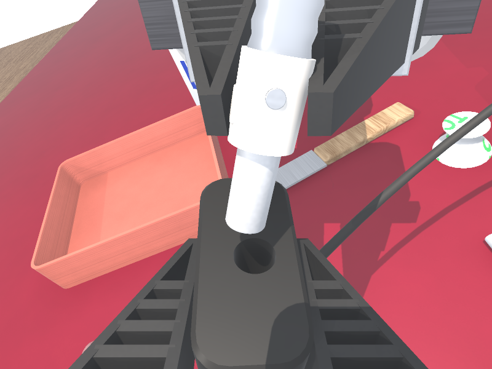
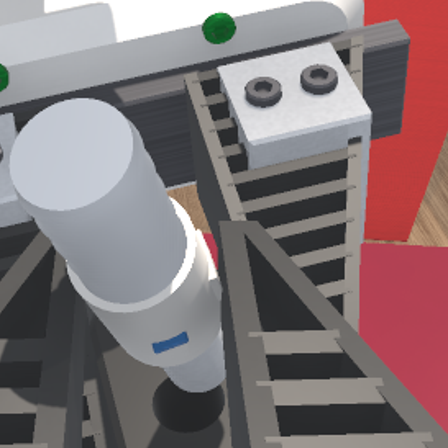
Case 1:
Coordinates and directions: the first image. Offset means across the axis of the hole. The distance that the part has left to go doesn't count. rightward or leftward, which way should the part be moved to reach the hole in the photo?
rightward
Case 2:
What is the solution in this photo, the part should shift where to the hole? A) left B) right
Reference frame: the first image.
B
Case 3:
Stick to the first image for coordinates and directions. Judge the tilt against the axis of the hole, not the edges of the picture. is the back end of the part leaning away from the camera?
yes
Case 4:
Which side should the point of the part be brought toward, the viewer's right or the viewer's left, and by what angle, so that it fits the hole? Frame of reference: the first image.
The viewer's right, 9.3°
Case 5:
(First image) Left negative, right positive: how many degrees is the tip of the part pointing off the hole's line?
-9.3°
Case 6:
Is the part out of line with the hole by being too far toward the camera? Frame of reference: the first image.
No
